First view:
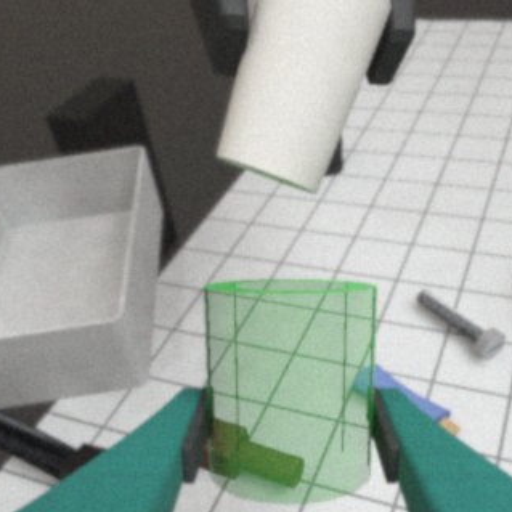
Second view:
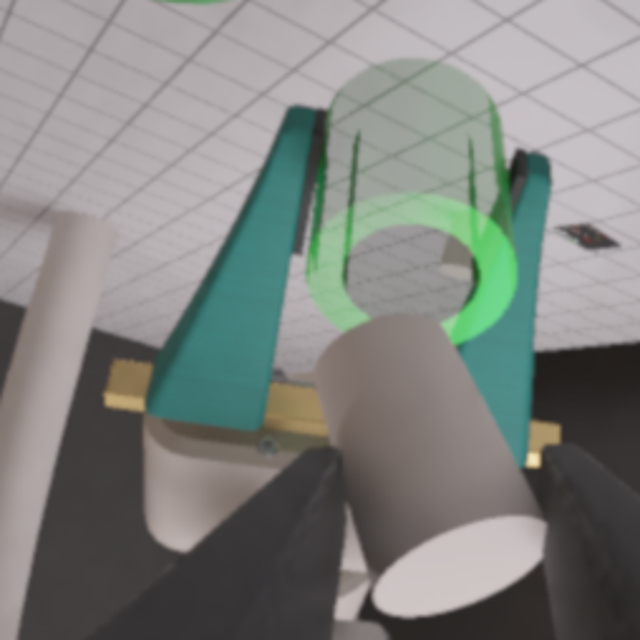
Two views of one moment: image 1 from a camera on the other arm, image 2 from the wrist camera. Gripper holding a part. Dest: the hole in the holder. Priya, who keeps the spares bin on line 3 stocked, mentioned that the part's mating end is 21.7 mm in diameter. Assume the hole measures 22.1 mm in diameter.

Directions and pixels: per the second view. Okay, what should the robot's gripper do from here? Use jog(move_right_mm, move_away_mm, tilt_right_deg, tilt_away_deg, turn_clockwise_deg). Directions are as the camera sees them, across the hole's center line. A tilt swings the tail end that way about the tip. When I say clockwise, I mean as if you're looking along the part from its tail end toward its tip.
jog(4.0, 2.7, -19, -5, 0)
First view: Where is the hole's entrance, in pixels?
x=290, y=285
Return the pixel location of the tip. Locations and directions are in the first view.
x=267, y=175
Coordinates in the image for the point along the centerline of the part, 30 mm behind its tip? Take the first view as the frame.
x=322, y=6
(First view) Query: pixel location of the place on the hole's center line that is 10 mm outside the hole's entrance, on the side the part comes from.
x=290, y=232
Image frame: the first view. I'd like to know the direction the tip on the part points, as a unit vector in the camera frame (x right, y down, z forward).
[-0.34, 0.91, 0.25]
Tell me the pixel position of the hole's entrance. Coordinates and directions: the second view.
x=411, y=278
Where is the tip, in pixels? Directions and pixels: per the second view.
x=382, y=361
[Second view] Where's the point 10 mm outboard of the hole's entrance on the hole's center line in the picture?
x=410, y=323
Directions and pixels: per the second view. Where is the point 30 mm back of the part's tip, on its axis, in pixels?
x=455, y=544
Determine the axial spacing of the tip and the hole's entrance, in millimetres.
21 mm
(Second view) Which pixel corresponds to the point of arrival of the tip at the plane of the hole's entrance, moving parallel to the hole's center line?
x=386, y=265
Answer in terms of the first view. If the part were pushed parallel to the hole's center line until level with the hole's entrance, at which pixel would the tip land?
x=268, y=284
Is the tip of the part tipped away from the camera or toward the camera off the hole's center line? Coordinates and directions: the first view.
Away
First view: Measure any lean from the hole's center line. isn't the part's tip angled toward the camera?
no
